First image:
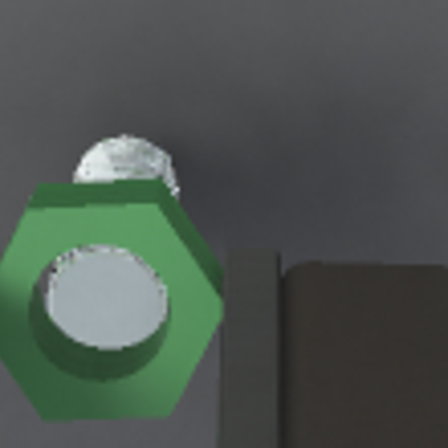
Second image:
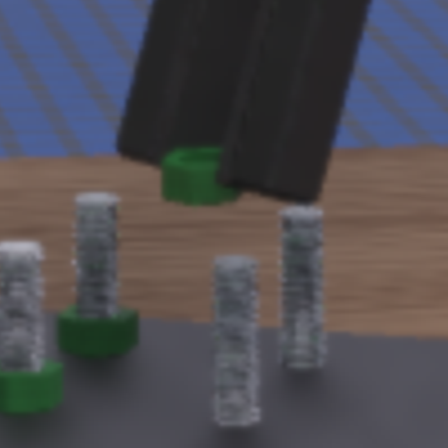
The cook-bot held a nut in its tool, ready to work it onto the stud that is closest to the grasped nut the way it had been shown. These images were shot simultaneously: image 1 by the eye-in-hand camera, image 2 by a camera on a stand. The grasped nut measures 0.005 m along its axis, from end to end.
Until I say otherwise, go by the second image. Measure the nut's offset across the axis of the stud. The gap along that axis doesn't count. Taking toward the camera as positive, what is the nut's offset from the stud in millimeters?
2.2 mm
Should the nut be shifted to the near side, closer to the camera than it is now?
No
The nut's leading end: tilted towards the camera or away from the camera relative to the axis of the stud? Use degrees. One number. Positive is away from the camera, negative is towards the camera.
3
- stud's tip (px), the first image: [106, 307]
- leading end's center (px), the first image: [107, 282]
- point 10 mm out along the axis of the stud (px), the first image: [93, 378]
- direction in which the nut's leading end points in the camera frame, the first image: [0.06, -0.24, 0.97]
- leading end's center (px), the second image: [205, 196]
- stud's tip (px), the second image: [234, 260]
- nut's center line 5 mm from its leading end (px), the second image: [204, 159]
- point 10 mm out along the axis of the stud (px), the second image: [234, 185]
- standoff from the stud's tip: 8.9 mm
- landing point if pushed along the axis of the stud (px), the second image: [205, 264]
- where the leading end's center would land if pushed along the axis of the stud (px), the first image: [117, 224]
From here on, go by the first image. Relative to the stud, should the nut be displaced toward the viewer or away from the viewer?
Away from the viewer
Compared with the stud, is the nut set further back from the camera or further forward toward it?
Further forward
